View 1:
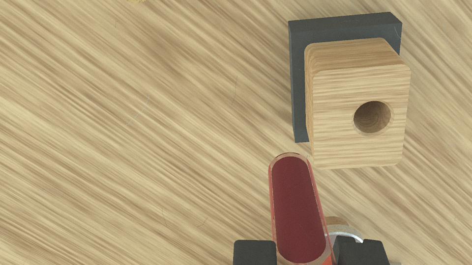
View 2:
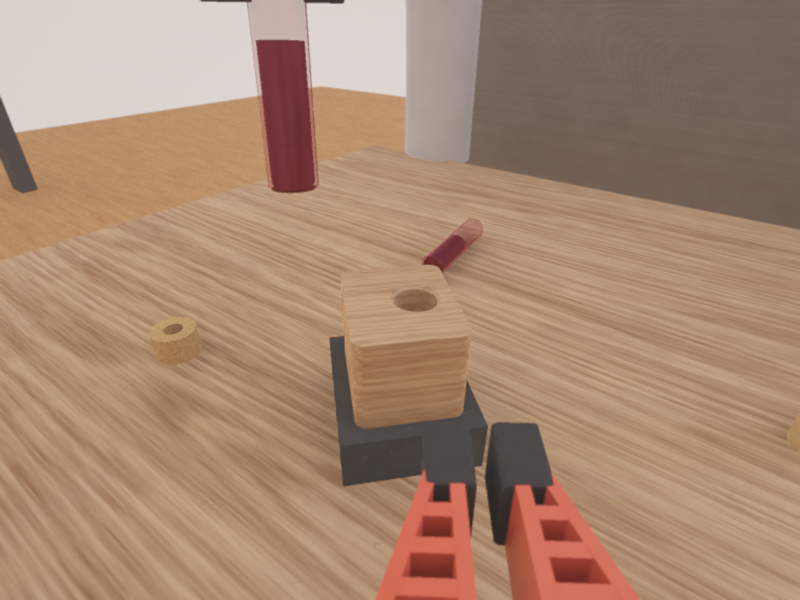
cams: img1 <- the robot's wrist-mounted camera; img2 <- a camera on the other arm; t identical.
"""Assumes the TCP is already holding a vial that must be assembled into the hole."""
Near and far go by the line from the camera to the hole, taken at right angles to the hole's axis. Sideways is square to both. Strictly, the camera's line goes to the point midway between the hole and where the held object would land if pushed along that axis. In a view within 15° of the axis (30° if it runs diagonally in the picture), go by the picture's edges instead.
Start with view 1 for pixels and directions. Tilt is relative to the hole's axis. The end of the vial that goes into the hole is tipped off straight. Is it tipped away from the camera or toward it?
away
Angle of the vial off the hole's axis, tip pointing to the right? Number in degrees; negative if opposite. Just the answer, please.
-2
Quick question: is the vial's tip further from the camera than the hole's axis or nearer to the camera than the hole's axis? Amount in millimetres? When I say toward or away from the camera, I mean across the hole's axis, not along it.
nearer, 14.7 mm
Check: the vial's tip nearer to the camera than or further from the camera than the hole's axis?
nearer
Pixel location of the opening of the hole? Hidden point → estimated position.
x=372, y=118
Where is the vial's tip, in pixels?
x=289, y=170
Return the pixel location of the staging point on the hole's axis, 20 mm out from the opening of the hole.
x=384, y=141
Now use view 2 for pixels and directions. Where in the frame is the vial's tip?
x=294, y=187
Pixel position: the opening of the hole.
x=415, y=297
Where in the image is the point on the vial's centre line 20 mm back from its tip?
x=287, y=120
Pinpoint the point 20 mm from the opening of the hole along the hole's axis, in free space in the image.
x=417, y=248
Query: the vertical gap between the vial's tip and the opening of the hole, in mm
41.9 mm
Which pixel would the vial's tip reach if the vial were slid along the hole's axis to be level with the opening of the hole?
x=306, y=300
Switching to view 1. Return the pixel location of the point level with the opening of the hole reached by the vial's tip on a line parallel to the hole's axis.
x=282, y=116
